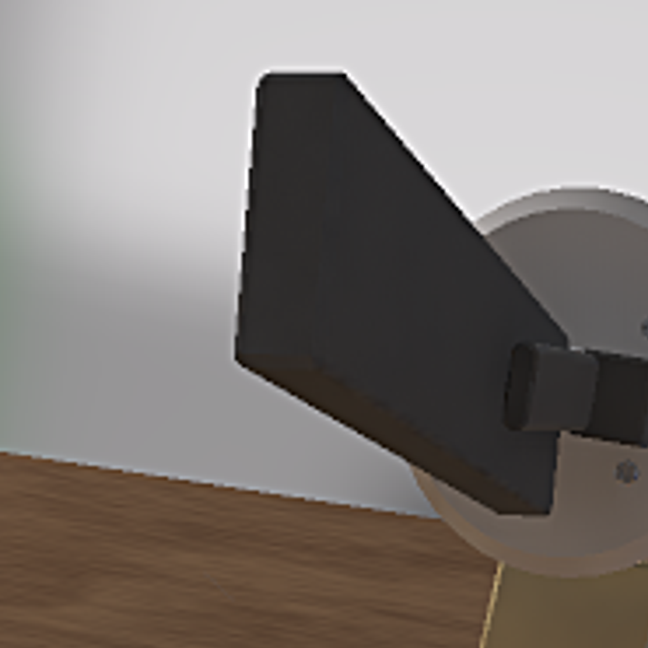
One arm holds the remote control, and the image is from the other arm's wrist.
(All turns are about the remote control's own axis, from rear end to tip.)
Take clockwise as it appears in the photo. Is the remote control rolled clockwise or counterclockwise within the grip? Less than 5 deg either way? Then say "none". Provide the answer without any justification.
Counterclockwise

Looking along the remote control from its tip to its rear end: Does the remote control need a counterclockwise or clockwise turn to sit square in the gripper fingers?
Clockwise

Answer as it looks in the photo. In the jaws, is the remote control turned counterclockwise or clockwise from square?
Counterclockwise
